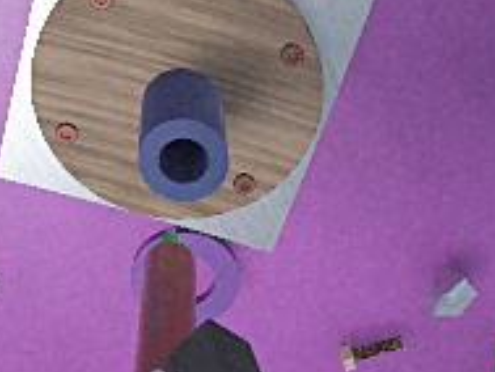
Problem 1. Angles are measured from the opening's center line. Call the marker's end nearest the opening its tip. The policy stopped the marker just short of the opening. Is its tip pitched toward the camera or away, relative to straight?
Its tip is pitched away from the camera.
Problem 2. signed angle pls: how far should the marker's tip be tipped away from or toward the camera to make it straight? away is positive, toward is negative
-2°
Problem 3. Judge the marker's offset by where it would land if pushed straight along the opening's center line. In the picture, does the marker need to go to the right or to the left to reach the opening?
It needs to go to the right.
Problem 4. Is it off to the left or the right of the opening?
left
